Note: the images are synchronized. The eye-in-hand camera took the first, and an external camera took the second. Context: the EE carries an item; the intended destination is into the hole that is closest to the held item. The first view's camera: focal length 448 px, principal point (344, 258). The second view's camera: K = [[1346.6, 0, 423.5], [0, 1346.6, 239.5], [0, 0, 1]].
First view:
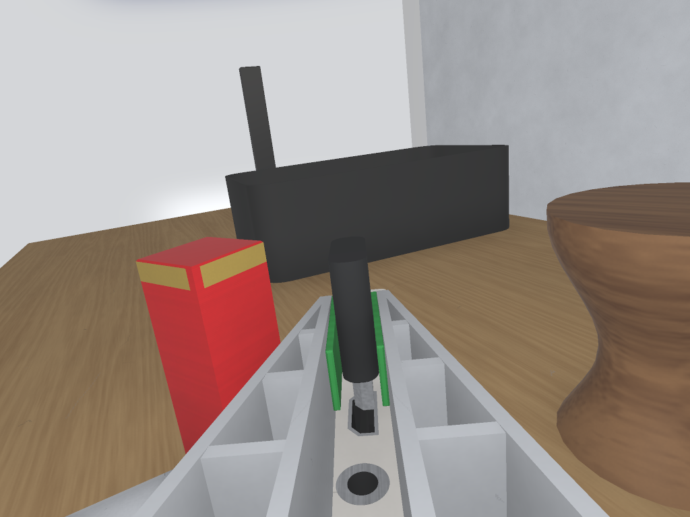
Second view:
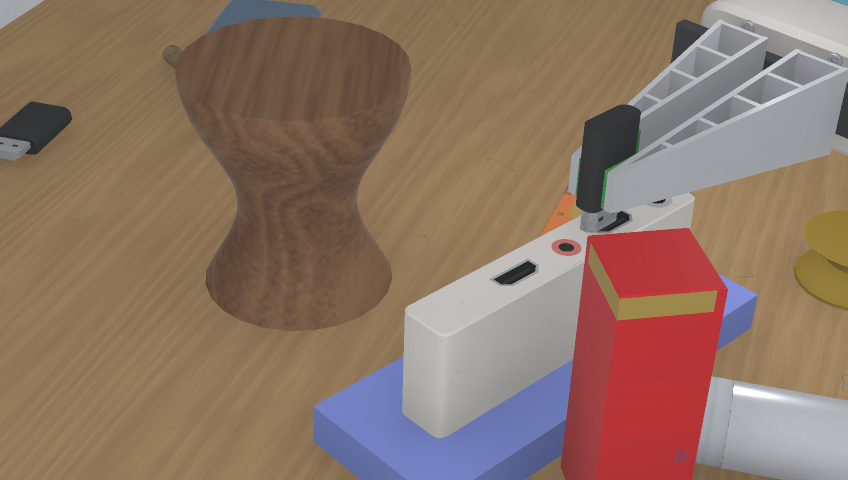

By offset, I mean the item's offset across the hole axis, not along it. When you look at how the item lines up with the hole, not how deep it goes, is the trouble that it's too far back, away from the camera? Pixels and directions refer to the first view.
Yes
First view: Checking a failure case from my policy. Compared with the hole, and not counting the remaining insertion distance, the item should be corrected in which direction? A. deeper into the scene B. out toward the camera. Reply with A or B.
B
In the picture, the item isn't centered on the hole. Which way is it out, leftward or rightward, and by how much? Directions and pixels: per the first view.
Rightward, 0.9 mm
